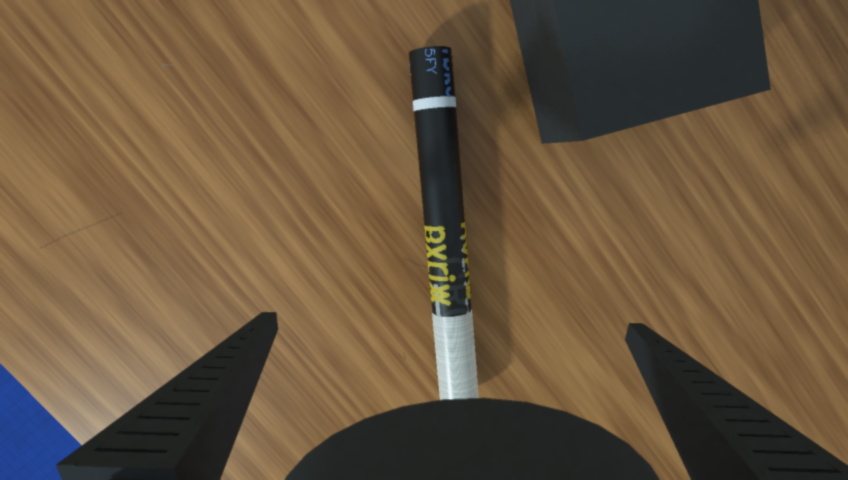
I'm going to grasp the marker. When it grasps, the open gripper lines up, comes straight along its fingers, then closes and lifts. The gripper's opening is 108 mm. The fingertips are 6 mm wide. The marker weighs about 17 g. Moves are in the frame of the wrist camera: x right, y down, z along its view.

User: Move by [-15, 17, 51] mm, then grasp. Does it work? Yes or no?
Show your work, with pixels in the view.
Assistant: Open fingertips: [278, 342] and [539, 350]
Their height above the table: 7 mm
Way in: clear.
The fingers overlap it by 10 mm from their tips.
Width at the pads: 15 mm
Once gripped, the pads press on it head-on.
Weight: about 17 g
Center of mass: [445, 238]
The pads can hold that.
Answer: Yes
